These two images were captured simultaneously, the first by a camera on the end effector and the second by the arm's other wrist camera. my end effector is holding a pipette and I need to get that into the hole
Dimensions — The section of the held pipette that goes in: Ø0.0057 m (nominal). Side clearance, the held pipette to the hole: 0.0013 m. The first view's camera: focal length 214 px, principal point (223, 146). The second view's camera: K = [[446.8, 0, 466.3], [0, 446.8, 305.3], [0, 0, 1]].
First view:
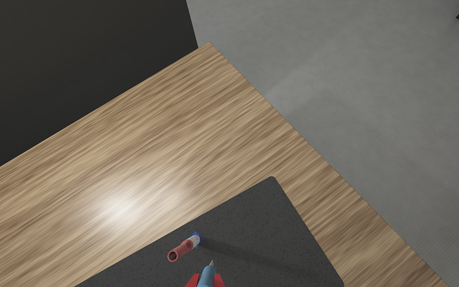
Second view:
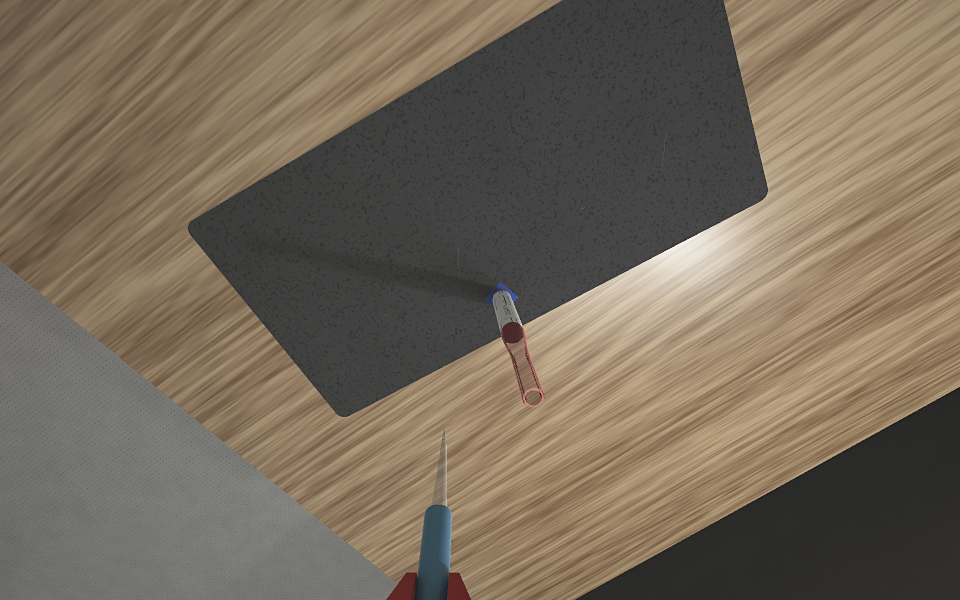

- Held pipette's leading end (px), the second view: (444, 431)
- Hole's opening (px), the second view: (533, 397)
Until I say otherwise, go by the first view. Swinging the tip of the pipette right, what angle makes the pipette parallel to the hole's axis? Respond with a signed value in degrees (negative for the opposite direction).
1
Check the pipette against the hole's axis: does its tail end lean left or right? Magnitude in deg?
1° right
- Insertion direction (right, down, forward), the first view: [0.02, 0.31, 0.95]
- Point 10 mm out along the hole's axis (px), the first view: (170, 257)
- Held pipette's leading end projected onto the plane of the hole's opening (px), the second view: (446, 399)
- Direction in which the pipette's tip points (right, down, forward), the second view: [0.00, -0.33, 0.94]
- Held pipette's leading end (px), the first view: (212, 260)
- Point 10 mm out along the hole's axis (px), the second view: (537, 408)
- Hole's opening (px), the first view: (172, 256)
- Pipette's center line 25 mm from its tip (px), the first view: (211, 266)
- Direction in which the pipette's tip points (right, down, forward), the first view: [0.00, 0.33, 0.94]
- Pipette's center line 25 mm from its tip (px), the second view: (441, 470)
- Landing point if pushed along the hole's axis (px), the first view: (214, 255)
